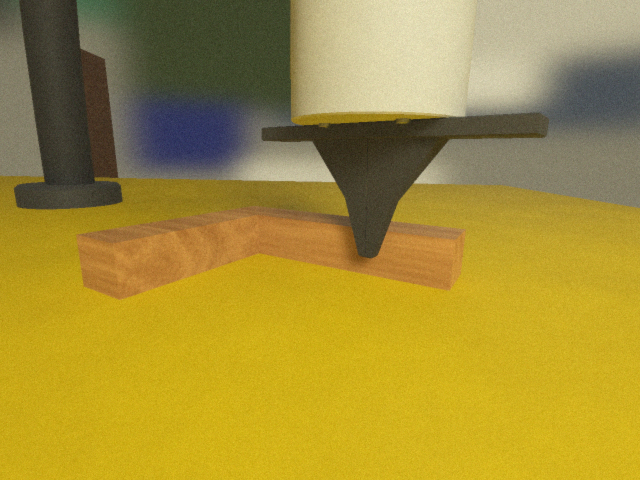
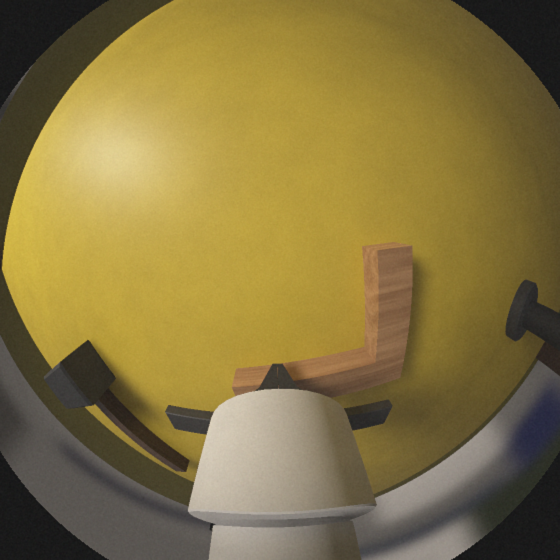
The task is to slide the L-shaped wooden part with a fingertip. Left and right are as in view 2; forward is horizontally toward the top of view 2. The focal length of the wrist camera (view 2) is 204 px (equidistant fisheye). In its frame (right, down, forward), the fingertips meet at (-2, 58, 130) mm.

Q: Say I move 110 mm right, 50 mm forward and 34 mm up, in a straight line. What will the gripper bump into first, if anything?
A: Nothing

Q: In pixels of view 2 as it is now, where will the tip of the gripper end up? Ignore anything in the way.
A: (462, 309)

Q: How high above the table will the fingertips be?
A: 45 mm

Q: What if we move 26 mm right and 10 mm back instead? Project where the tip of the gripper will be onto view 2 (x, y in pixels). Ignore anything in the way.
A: (313, 374)

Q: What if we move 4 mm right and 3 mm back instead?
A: (283, 368)

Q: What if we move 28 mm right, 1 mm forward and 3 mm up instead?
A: (319, 365)

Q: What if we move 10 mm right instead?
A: (292, 365)
